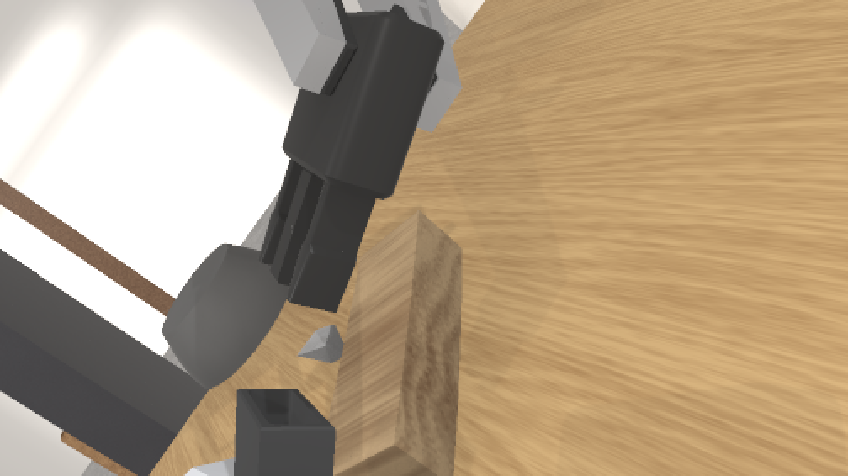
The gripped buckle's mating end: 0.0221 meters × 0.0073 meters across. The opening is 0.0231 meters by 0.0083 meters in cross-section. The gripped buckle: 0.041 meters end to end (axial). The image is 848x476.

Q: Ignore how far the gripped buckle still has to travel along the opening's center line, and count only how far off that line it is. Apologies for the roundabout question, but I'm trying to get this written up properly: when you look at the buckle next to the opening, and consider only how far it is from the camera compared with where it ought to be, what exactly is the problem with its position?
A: It's too close to the camera
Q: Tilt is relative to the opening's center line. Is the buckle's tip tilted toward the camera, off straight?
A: No.
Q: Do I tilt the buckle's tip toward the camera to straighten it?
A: Yes.
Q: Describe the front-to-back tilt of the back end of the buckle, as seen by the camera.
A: Leaning toward the camera
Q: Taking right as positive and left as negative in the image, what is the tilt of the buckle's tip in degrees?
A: -15°
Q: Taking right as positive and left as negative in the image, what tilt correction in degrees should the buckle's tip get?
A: 15°
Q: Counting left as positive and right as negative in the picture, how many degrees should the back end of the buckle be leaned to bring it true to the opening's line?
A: 15°
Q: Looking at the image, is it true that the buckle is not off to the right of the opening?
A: No
